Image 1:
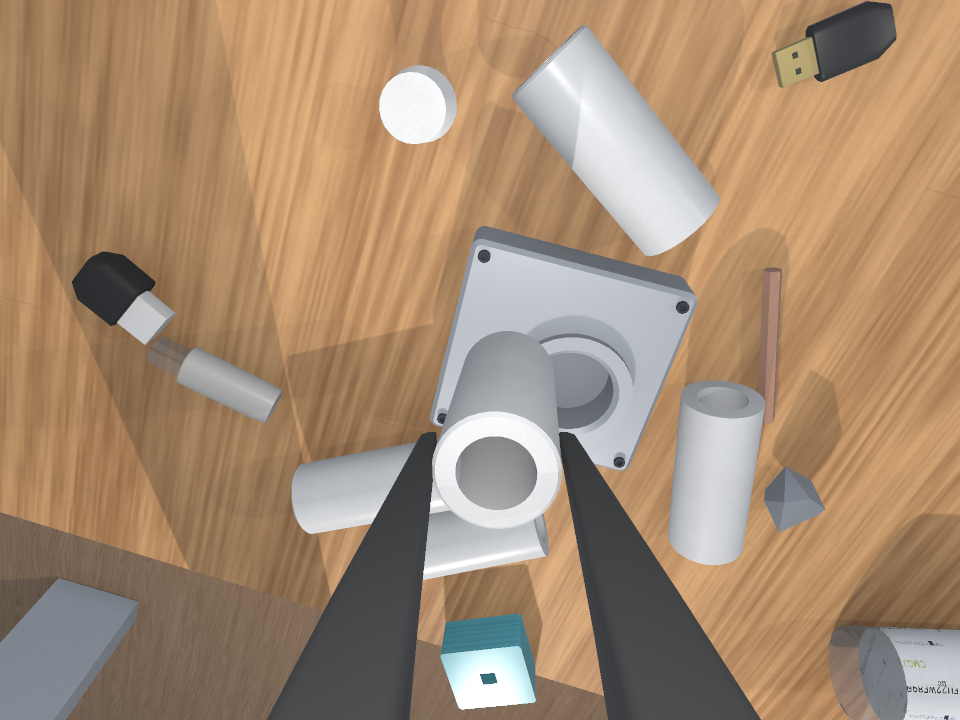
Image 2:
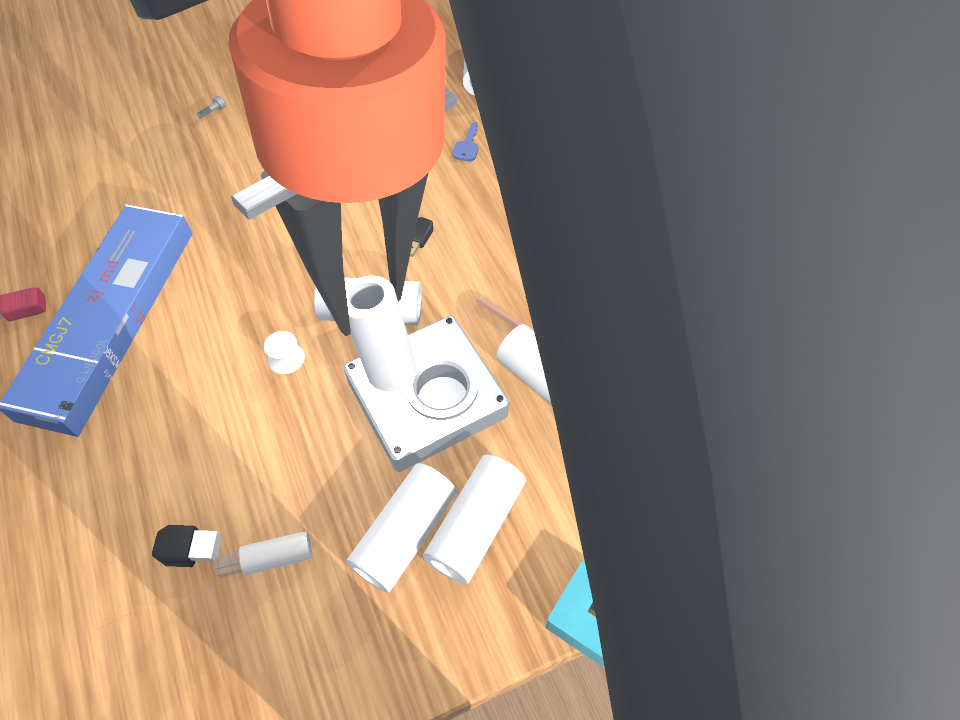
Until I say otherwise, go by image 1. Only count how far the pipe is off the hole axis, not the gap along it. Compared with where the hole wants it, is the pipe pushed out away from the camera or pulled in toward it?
Pulled in
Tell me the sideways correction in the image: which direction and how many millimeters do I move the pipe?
Right, 22.8 mm
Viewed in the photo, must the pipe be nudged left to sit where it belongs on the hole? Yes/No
No
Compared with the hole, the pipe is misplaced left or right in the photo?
Left
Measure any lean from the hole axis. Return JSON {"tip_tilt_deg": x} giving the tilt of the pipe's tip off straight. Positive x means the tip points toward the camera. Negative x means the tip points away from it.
{"tip_tilt_deg": -7}
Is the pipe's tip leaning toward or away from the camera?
It's leaning away from the camera.
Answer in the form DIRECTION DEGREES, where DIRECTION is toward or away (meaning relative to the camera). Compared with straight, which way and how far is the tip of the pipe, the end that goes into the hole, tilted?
away 7
